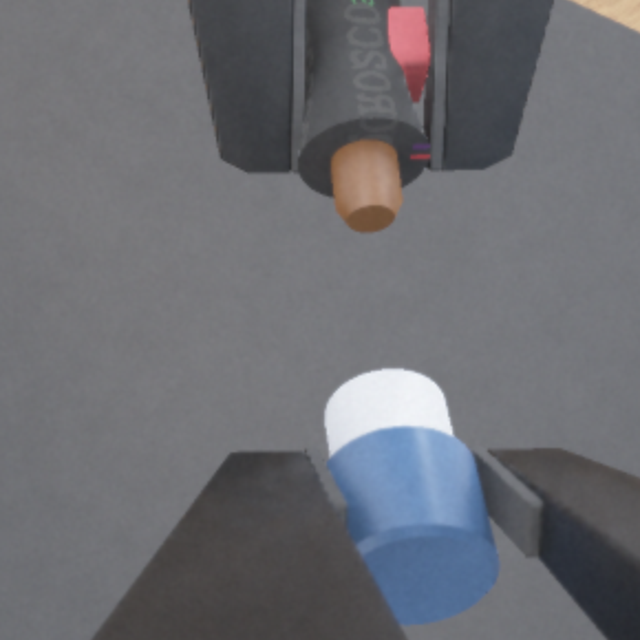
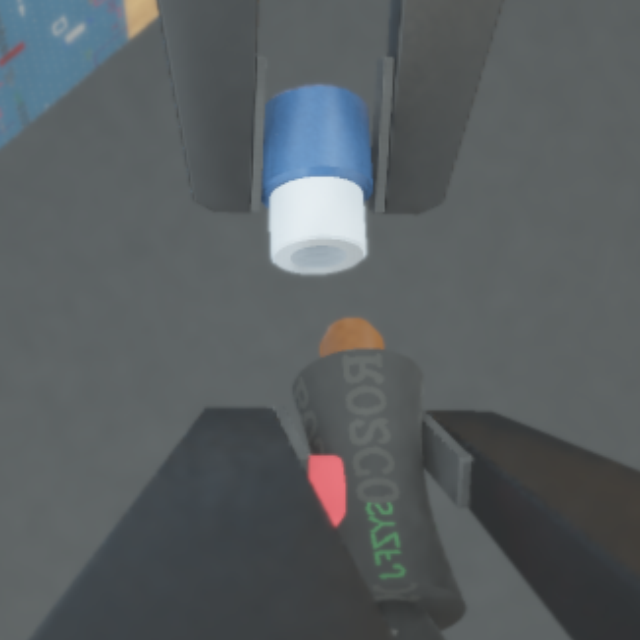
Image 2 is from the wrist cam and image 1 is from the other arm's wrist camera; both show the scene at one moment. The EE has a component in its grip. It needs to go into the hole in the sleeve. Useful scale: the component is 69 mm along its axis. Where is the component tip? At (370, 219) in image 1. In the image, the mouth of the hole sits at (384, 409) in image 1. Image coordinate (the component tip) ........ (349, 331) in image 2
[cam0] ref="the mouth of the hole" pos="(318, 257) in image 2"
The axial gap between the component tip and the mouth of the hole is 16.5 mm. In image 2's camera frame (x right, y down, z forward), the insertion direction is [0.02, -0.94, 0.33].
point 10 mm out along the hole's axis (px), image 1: (372, 350)
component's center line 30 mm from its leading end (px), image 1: (347, 25)
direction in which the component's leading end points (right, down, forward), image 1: [0.01, 0.88, -0.47]
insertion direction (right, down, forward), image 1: [0.00, 0.69, -0.72]
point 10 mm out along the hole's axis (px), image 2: (321, 322)
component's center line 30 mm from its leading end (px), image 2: (380, 549)
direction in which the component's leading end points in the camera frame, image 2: [0.01, -0.80, 0.61]
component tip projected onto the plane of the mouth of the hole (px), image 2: (343, 212)
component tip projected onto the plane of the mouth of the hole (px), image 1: (390, 313)
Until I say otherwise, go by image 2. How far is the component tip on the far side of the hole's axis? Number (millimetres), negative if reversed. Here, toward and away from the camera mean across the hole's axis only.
-14.2
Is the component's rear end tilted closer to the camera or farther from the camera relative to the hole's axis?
closer
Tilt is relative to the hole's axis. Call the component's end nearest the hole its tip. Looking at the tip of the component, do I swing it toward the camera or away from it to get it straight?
Toward
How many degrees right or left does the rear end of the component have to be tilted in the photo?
3.7° left.
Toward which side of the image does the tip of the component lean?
Left
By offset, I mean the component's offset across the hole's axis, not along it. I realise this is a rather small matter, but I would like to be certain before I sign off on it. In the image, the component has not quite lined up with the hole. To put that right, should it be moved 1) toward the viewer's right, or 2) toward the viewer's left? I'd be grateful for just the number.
2
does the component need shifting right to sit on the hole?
no
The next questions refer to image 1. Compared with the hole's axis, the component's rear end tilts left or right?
right
